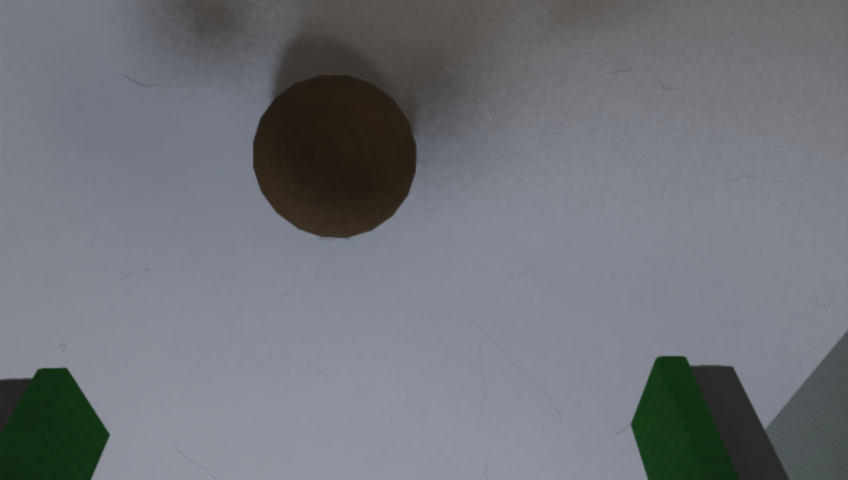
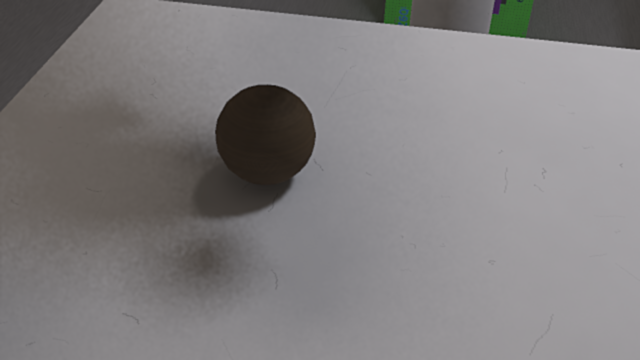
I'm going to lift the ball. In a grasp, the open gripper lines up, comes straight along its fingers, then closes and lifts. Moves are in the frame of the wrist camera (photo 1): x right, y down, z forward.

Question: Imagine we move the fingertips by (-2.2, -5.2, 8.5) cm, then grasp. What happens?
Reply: It's held firmly, and lifts cleanly.

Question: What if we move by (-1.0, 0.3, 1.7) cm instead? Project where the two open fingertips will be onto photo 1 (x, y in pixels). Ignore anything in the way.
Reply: (89, 393) and (562, 383)

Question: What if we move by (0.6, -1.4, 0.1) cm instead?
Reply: (131, 317) and (676, 307)

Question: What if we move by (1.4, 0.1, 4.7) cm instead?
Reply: (251, 355) and (629, 348)

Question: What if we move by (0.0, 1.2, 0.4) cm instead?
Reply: (104, 464) and (633, 454)
